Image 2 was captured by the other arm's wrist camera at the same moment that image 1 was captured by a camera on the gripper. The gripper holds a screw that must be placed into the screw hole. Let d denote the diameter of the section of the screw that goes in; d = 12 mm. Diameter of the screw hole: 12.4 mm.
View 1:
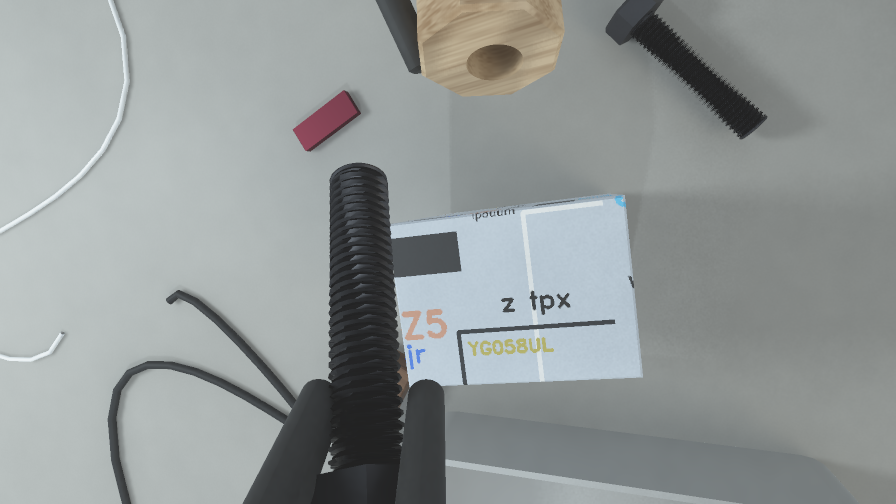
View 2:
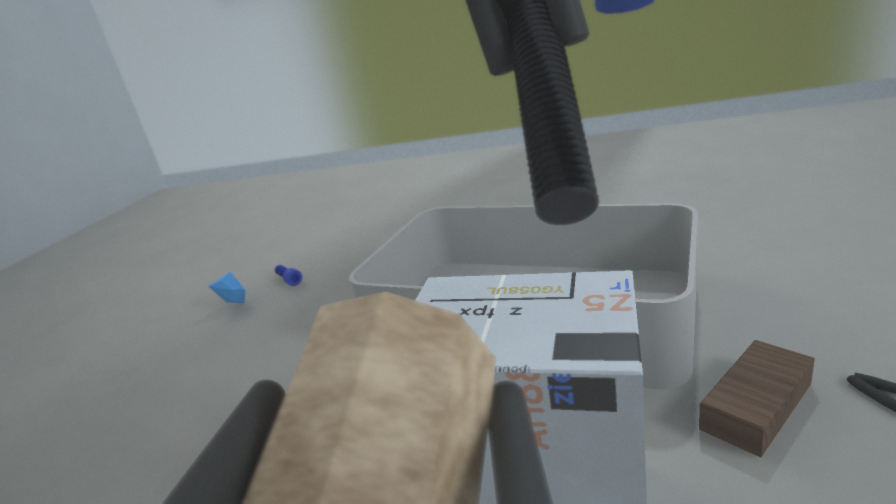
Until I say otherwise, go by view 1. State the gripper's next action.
Tilt the screw's rear end 4° left and 15° farther from the camera, pivoting on its leading end. Shift the screw 29.2 mm right and 2.0 mm closer to the camera. Then push it straight in.
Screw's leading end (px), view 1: (358, 180)
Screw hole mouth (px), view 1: (494, 63)
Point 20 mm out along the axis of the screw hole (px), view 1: (500, 146)
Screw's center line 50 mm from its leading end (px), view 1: (366, 430)
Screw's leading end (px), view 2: (567, 208)
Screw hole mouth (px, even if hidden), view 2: (403, 350)
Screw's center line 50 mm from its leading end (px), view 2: (534, 31)
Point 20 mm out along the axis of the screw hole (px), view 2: (424, 264)
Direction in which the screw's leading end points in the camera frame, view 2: [0.04, 0.86, -0.51]
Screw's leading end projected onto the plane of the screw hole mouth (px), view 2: (564, 328)
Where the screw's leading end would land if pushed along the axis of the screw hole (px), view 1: (360, 70)
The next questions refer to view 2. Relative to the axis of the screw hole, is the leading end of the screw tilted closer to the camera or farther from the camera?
Farther
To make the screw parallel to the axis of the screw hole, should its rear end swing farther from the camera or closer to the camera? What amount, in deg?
Farther, 10°
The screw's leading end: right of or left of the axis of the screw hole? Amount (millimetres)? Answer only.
Right, 25.3 mm
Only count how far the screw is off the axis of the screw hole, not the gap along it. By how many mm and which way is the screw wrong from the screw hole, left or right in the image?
25.3 mm right
